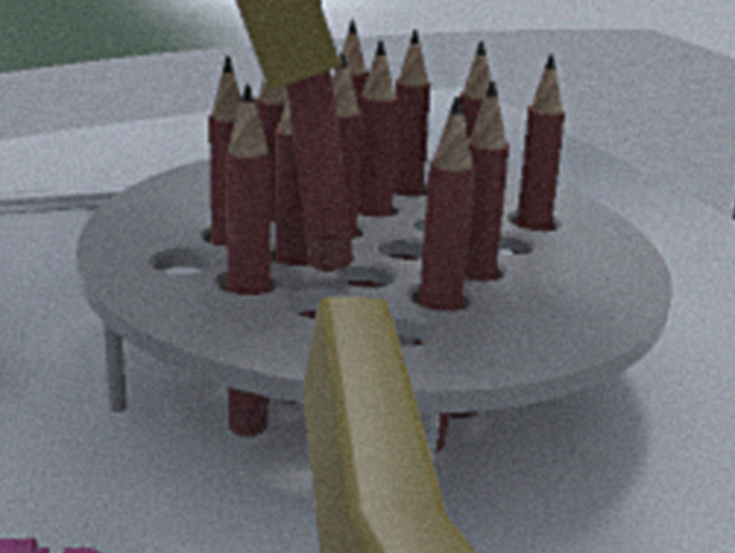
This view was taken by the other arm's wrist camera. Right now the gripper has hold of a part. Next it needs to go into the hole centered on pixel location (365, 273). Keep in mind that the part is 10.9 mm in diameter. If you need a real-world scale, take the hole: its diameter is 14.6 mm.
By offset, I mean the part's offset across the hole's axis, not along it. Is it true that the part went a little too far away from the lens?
No
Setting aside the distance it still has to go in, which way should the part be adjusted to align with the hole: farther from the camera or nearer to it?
Farther
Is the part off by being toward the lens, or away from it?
Toward the lens, 8.8 mm.
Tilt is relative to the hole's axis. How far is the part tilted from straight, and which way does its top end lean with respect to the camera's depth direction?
5.4 degrees, top end away from the camera
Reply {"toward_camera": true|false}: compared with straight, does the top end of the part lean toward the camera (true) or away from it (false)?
{"toward_camera": false}
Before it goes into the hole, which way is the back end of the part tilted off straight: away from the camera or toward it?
The back end is tilted 5.4° away from the camera.
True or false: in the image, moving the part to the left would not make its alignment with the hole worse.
False
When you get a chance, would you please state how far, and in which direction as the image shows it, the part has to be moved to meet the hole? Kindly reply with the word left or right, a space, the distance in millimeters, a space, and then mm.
right 8.4 mm
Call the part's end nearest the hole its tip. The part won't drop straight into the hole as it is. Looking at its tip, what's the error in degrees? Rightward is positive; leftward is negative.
+8.4°
